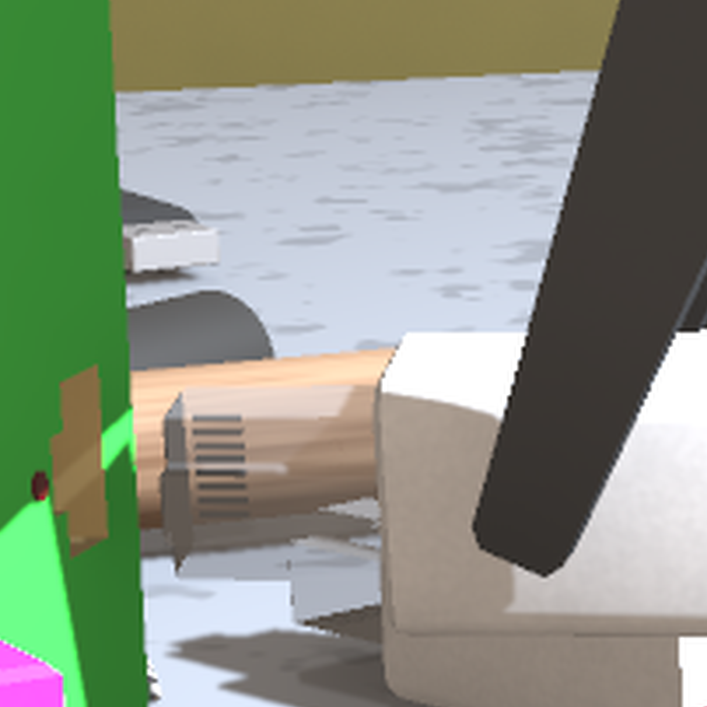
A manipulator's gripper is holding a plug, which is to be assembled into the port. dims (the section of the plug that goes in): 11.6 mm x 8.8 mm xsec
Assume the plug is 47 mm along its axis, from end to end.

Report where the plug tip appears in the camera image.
[178, 482]
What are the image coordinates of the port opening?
[84, 461]
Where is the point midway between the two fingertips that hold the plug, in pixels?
[551, 511]
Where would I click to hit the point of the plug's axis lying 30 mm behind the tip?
[618, 483]
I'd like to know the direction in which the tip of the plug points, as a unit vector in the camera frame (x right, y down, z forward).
[-0.97, 0.01, 0.25]
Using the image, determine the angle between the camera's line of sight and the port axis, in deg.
68.4°
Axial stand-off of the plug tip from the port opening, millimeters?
4.6 mm
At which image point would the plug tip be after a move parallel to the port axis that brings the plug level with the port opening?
[115, 481]
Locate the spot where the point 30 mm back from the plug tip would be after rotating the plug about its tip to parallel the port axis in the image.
[607, 490]
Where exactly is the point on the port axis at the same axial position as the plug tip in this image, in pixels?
[148, 462]
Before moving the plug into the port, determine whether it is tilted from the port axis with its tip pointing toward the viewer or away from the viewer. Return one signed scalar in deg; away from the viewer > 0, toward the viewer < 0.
-7.1
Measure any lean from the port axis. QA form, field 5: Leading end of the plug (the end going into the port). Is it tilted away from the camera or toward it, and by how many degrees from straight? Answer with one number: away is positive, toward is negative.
-7.1°
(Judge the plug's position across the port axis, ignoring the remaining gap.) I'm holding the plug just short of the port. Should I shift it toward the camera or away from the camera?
I should shift it toward the camera.
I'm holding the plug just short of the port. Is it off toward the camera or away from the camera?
It's off away from the camera.
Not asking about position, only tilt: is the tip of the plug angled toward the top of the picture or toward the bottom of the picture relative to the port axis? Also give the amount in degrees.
down, 0.9°
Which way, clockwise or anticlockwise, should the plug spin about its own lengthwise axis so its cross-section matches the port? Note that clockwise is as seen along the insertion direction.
clockwise
